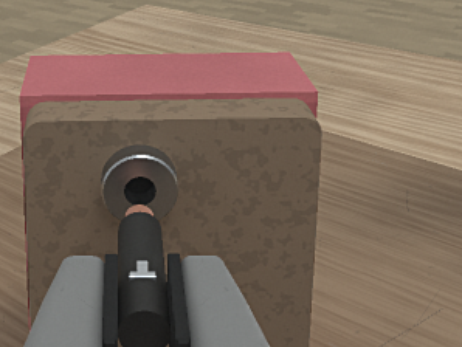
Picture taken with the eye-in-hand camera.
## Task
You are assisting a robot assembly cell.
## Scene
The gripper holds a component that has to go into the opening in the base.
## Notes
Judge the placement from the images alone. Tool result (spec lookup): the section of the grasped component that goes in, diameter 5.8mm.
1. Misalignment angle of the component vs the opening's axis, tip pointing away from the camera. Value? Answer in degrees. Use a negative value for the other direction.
0
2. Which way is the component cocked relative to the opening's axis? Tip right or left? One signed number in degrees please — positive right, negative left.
1
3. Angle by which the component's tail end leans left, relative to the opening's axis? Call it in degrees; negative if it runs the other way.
1
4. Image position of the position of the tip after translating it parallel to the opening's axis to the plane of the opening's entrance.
[137, 201]
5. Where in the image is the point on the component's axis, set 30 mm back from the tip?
[143, 316]
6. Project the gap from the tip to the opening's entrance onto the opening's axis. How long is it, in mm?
6 mm
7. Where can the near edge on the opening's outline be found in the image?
[138, 176]
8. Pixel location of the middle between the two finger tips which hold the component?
[142, 287]
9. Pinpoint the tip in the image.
[139, 217]
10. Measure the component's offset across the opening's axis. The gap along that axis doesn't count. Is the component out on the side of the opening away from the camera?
Yes
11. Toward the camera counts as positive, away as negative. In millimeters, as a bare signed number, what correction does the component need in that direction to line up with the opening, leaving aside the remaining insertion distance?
2
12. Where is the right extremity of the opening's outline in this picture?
[156, 189]
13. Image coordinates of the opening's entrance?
[140, 191]
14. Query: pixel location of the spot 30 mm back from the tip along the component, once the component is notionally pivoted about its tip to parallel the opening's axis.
[147, 316]
